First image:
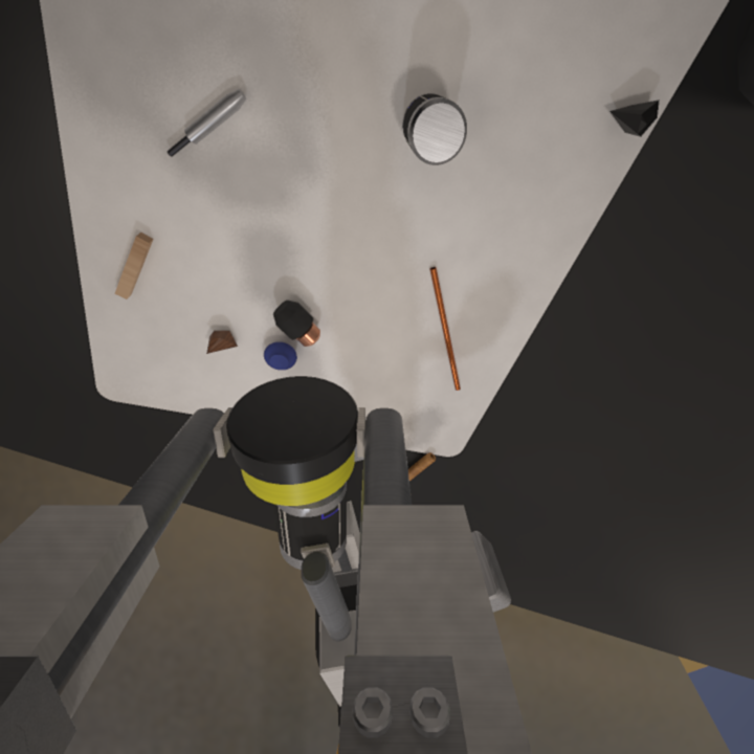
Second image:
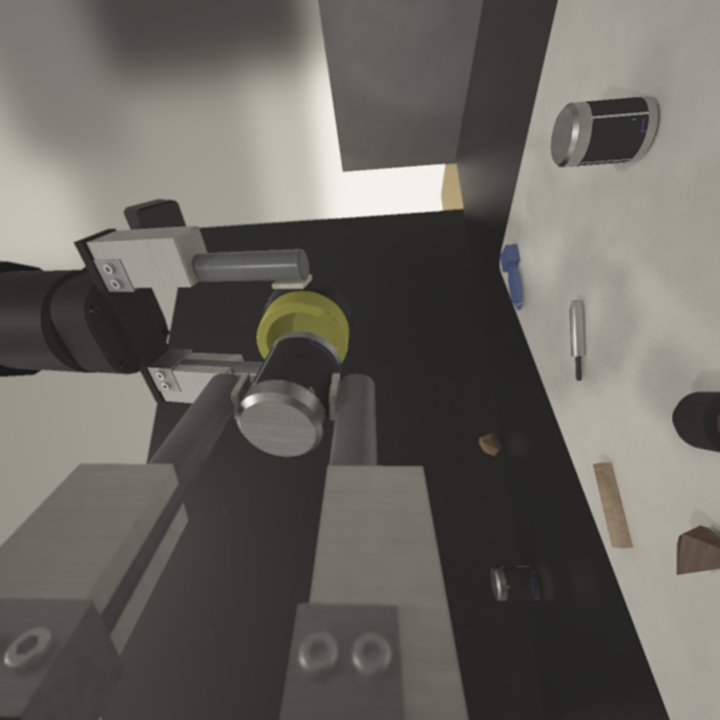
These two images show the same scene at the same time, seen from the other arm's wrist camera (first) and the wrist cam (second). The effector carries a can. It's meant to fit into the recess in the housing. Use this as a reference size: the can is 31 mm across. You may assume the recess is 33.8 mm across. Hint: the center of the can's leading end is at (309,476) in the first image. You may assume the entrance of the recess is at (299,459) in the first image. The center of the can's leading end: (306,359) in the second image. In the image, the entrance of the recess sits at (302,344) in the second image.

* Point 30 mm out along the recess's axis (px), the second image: (291,383)
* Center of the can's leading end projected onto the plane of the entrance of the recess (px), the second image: (311,340)
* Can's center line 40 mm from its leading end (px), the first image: (313,539)
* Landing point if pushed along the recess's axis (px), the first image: (306,450)
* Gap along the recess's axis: 16 mm
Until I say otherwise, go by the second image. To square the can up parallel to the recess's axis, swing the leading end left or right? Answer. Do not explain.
Left
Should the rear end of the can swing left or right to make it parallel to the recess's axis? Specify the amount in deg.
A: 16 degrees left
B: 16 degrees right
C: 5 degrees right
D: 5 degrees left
C
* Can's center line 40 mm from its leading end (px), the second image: (279,424)
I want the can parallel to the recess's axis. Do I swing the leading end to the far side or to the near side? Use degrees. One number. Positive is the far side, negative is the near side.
3
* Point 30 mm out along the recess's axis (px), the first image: (305,507)
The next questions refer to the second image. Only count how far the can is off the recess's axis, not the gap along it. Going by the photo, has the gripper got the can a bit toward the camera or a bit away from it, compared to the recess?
A bit toward the camera, 4 mm.
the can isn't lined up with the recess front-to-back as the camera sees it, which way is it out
forward, toward the camera
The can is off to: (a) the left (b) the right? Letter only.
b
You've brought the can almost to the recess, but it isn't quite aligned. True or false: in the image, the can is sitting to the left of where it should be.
False
